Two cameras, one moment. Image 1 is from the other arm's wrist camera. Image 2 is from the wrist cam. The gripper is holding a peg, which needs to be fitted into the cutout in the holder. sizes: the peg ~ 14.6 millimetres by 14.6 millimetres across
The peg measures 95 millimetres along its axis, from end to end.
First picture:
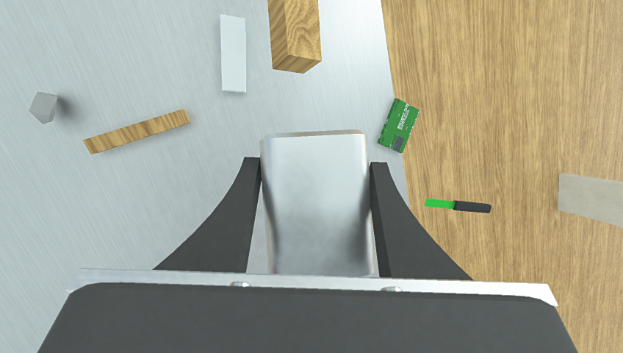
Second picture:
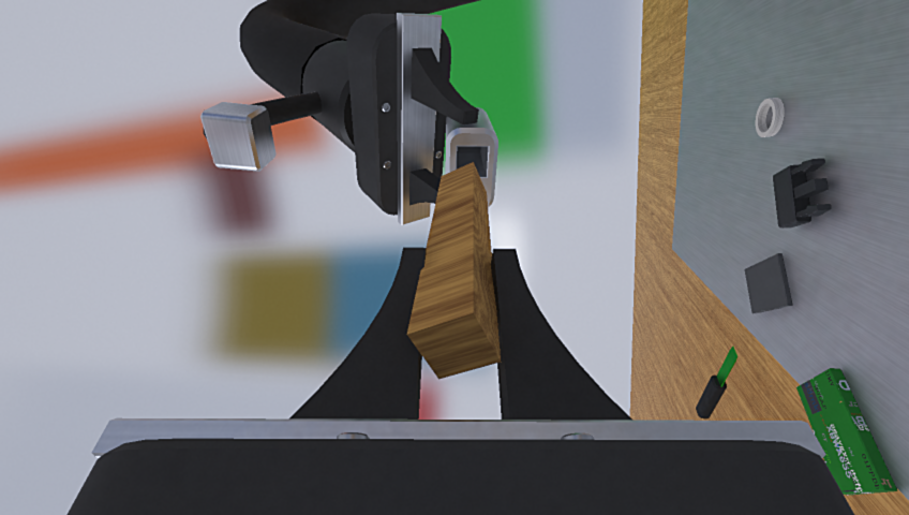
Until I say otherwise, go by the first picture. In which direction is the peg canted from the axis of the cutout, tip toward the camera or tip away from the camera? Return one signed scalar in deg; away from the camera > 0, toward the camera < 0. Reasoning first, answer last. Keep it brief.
Tip at (296, 65)
20 mm back along its center line: (293, 13)
If it were straight, that would be at (293, 15)
The difference has a component of 1.9 px toward the camera
At about 1.66 px/mm, that's 1.9 / 1.66 = 1.1 mm
Its rear end leans asin(1.1 / 20) = 3° that way, so its tip points away from the camera
So: 3
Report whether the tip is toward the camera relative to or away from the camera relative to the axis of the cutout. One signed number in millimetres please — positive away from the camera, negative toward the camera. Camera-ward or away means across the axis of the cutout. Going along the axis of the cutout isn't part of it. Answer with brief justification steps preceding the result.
The first picture: tip at (296, 65), cutout at (298, 136)
The second picture: tip at (464, 184), cutout at (472, 162)
Let g be the gap along the axis, d the offset away from the first picture's camera, and s the offset to the right in the first picture
s ≈ 1.0 mm
In the first picture it looks 28.3 mm out along the axis: 0.99 g - 0.16 d = 28.3
In the second picture it looks -4.9 mm across the axis (right is positive): 0.97 d - 0.26 s = -4.9
Solving: g = 27.8 mm, d = -4.8 mm
So: -4.8
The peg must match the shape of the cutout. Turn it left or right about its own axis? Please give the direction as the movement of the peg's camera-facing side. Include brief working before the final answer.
Across its tip, its midline runs from (279, 62) to (312, 67)
Matched to the cutout, that would run from (278, 65) to (314, 64)
So it's rolled about 26° right
So: left
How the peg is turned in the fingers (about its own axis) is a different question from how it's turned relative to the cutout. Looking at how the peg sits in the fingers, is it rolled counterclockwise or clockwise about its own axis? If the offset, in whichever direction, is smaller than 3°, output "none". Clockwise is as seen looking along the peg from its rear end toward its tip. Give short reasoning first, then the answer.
Across its tip, its midline runs from (279, 62) to (312, 67)
Square in the fingers, that would run from (278, 65) to (314, 64)
So it's rolled about 26° counterclockwise
So: counterclockwise
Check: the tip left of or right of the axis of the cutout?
right
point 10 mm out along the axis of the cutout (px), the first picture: (297, 113)
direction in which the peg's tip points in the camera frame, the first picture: [0.07, 1.00, 0.05]
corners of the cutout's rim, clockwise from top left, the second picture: (457, 146), (488, 146), (486, 177), (456, 176)
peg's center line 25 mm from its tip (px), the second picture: (462, 208)
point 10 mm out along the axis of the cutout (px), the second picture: (473, 168)
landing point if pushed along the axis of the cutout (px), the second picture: (462, 163)
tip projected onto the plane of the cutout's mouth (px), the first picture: (301, 134)
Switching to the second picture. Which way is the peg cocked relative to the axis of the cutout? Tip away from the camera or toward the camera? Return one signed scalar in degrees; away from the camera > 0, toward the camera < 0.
1
